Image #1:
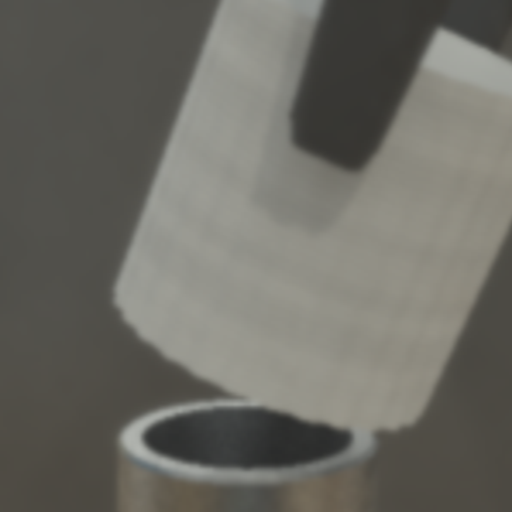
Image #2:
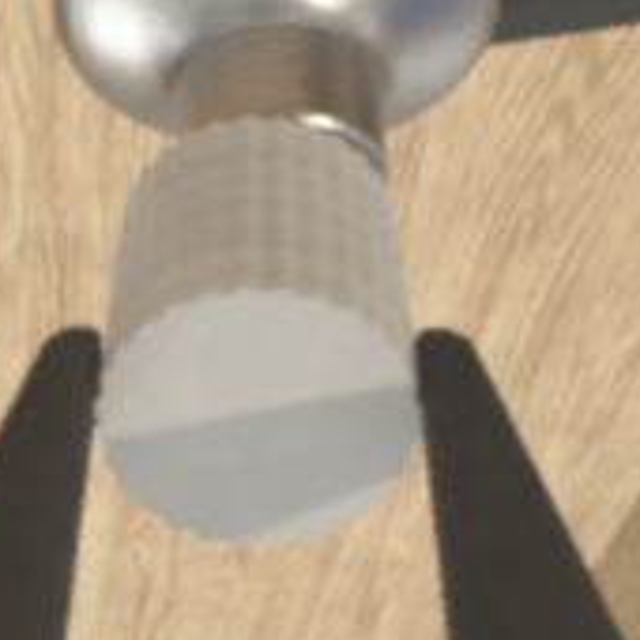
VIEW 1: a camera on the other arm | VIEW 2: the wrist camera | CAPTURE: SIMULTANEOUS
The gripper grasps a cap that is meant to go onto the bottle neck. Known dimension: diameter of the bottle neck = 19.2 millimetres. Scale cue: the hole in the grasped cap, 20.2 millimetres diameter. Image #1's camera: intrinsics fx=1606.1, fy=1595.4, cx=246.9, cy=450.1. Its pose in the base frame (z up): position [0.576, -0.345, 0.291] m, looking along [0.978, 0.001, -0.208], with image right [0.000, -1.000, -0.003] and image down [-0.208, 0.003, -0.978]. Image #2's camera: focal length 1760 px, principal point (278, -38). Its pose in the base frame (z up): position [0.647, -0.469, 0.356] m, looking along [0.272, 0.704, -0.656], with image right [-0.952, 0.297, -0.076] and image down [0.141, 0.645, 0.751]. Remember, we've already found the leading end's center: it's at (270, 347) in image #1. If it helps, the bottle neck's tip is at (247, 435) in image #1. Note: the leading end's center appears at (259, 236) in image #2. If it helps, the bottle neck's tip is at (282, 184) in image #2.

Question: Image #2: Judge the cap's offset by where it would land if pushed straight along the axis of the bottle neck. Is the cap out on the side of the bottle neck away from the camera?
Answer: No
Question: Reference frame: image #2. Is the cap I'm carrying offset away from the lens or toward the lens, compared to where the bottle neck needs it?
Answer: It's offset toward the lens.
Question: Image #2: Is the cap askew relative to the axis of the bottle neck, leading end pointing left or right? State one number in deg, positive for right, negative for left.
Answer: 1
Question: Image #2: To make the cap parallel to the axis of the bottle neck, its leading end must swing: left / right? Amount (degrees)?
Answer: Left, 1°
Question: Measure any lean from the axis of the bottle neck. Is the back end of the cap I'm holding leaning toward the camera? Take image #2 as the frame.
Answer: Yes.
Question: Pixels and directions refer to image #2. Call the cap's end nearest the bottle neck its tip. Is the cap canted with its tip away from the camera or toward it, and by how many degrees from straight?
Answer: Tip away from the camera, 22°
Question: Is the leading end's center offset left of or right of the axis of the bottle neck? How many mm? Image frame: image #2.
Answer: Left, 2.2 mm
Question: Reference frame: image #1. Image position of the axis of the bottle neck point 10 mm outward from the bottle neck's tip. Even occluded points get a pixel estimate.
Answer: (247, 304)
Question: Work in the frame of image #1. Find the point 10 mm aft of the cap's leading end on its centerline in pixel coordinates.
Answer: (321, 224)
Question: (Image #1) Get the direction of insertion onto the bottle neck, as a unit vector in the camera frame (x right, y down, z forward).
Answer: [0.00, 0.95, 0.31]
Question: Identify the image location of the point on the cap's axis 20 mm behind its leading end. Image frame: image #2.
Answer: (258, 384)
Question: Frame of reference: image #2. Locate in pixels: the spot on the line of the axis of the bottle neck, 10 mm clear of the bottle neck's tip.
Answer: (286, 279)
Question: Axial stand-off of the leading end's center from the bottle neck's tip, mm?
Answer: 6.3 mm
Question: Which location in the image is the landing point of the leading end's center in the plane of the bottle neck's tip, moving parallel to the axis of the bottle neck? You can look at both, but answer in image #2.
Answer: (257, 177)
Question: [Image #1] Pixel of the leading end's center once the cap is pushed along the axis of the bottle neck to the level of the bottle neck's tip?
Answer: (270, 428)
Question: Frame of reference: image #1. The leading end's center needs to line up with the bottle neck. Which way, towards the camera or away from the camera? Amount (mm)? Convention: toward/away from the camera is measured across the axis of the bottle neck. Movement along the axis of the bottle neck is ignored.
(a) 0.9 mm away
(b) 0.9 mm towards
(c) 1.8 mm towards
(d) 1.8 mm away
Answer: c
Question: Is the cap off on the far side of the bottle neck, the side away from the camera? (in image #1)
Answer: Yes
